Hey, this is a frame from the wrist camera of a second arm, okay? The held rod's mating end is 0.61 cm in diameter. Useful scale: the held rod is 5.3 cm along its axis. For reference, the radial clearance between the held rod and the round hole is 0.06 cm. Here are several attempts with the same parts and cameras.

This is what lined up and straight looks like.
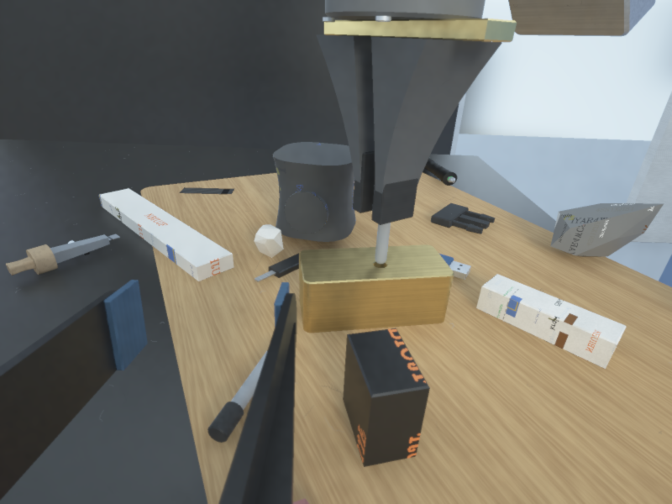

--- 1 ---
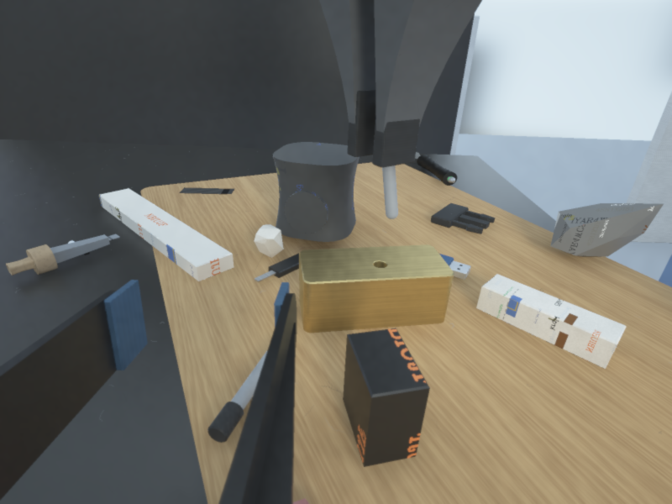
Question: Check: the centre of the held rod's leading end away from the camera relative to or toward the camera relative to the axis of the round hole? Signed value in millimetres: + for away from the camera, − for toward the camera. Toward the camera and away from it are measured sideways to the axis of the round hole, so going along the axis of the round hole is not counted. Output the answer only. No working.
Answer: -1
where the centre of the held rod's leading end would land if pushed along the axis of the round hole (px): [387, 265]

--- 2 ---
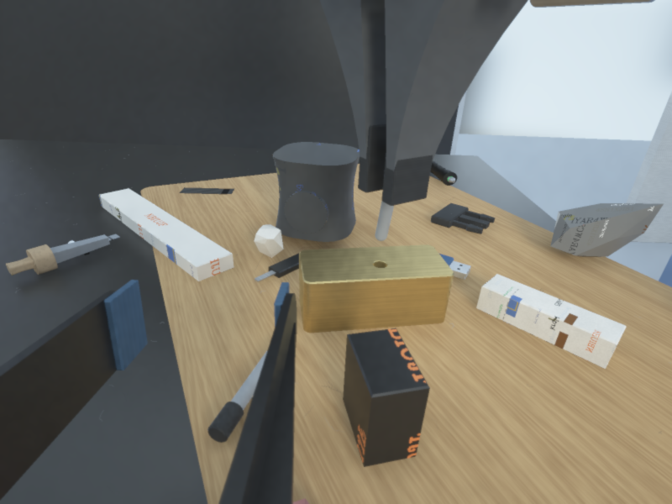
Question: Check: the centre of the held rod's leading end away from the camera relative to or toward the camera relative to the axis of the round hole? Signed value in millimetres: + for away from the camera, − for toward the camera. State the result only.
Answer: -1
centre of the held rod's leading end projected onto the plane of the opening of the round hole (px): [377, 264]

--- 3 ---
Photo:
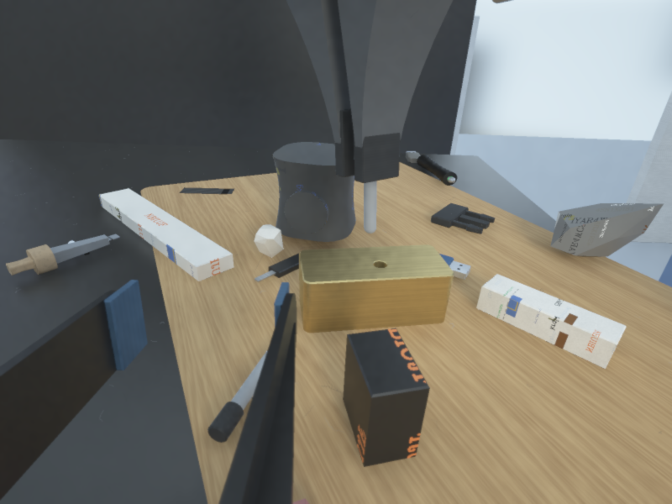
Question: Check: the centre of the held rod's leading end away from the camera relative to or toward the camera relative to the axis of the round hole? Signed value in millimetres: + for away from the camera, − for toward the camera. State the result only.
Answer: -4
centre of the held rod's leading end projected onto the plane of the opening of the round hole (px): [367, 266]

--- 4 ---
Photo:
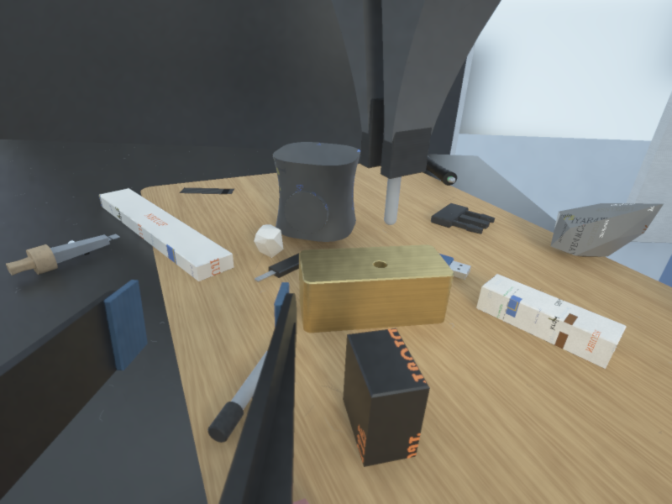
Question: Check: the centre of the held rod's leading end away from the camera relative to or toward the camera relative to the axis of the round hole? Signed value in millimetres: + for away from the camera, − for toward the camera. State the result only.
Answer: -3
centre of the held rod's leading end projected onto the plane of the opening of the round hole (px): [384, 267]

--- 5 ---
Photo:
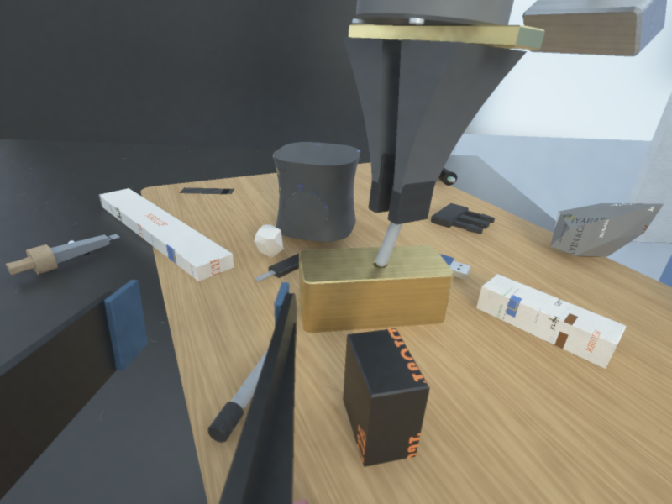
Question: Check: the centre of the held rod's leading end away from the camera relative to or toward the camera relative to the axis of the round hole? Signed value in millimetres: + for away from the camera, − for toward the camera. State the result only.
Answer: -2
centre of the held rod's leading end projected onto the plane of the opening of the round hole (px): [379, 266]

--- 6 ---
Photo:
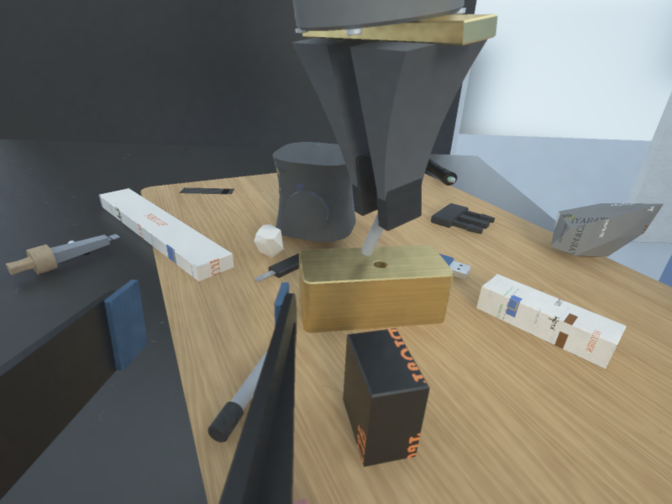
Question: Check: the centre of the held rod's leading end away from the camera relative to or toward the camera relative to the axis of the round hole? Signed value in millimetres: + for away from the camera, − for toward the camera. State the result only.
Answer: 3
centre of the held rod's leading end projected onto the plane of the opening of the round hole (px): [364, 259]

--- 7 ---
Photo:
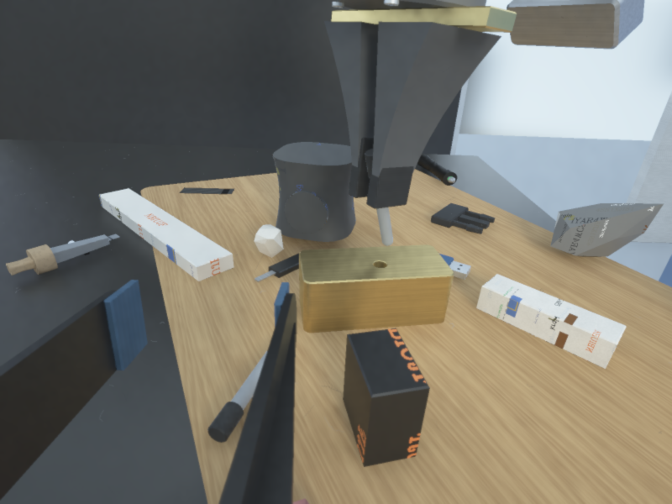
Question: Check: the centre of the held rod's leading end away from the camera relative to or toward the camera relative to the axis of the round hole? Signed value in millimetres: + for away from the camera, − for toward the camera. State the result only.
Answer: 11
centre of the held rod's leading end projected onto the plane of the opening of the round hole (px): [387, 255]
